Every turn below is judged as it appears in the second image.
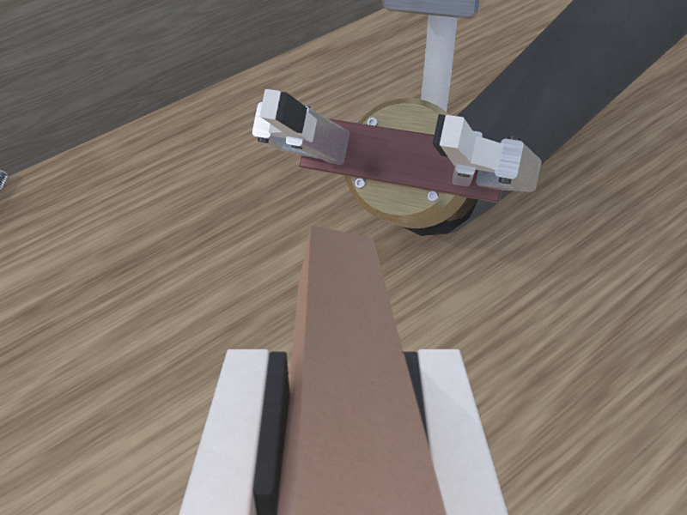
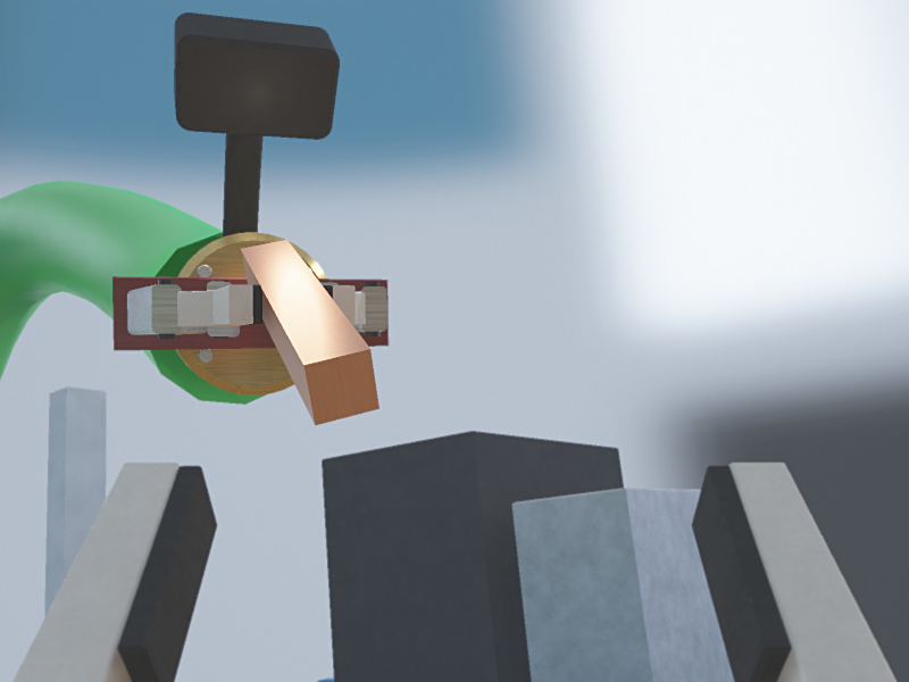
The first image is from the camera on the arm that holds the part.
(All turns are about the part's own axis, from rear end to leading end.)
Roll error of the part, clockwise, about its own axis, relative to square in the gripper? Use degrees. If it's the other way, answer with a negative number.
-12
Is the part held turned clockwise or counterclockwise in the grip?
counterclockwise
